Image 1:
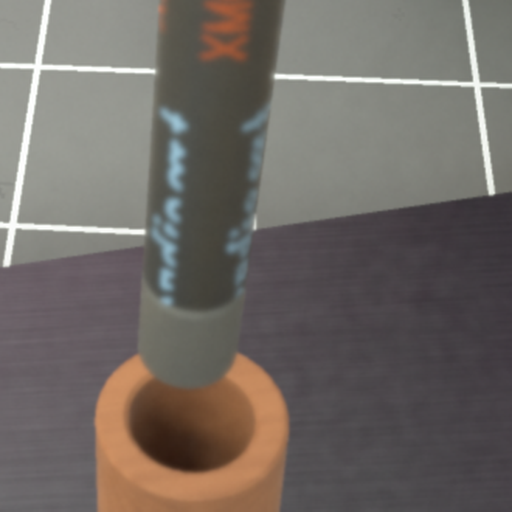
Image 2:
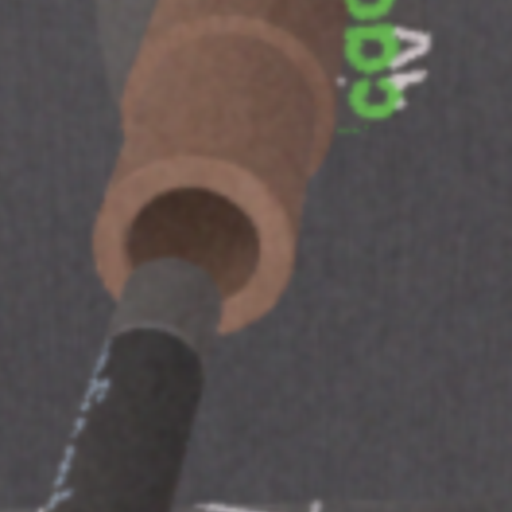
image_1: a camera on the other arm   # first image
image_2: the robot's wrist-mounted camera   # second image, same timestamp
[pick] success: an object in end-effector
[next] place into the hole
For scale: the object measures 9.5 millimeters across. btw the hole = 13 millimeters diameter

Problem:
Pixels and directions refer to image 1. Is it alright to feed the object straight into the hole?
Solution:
Yes. It's lined up and straight, so slide it straight in.
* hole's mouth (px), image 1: (192, 415)
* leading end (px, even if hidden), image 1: (186, 354)
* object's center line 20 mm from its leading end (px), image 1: (200, 218)
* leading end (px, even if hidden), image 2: (173, 298)
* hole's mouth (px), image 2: (192, 251)
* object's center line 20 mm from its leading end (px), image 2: (135, 422)
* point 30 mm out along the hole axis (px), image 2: (149, 420)
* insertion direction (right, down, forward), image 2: [0.24, -0.55, 0.80]
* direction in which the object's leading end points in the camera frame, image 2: [0.27, -0.58, 0.77]
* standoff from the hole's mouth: 10.8 mm
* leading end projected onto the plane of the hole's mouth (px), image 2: (187, 243)
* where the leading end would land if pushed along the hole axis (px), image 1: (183, 419)
